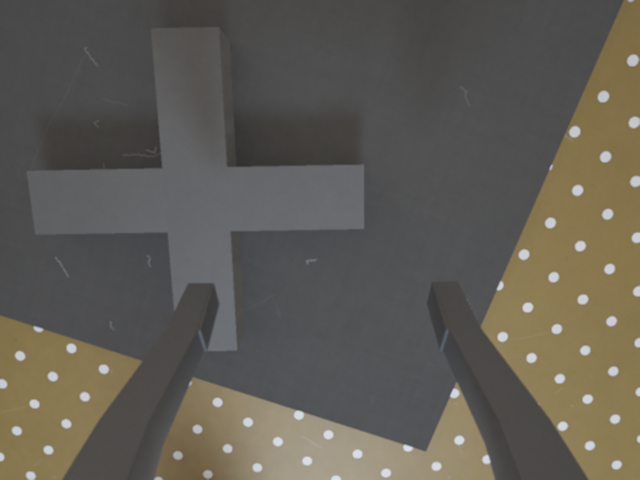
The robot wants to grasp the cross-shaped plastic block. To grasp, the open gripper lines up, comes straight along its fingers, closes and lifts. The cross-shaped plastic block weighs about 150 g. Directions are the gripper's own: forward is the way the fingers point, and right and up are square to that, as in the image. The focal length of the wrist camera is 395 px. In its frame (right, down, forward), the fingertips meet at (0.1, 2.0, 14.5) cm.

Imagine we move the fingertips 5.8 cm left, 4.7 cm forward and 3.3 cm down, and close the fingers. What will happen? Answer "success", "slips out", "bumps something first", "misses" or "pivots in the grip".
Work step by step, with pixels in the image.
Open fingertips: (134, 270) and (285, 269)
Their height above the table: 0.9 cm
Way in: clear.
The fingers overlap it by 1.7 cm from their tips.
Width at the pads: 2.9 cm
Once gripped, the pads press on it head-on.
Weight: about 150 g
Center of mass: (203, 198)
The pads can hold that.
Answer: success

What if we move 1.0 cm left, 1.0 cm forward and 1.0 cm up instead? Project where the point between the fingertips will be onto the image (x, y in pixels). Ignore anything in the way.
(296, 256)

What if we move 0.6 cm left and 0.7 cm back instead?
(306, 308)
